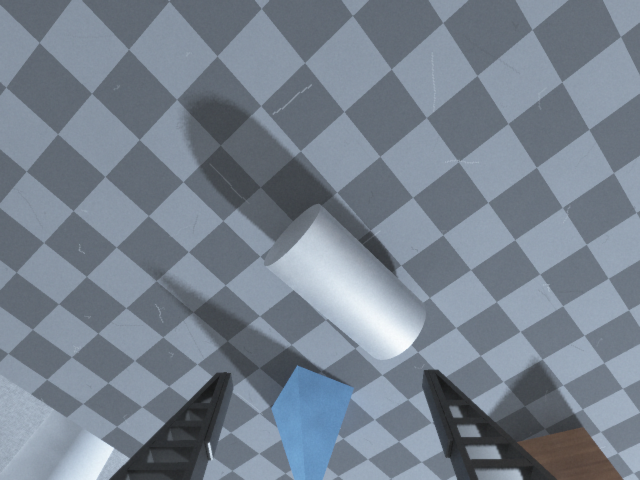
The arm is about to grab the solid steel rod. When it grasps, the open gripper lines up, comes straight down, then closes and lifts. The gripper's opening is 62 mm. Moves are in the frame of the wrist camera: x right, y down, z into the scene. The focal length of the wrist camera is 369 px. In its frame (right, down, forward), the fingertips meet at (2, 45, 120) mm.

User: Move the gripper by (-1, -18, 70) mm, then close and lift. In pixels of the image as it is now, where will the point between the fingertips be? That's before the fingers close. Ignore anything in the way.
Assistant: (323, 293)

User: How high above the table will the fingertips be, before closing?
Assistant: 13 mm

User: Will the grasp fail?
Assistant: Yes.

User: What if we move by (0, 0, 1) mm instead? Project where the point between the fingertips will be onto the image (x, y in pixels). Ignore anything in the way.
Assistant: (327, 377)

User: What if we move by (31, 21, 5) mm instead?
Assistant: (418, 434)
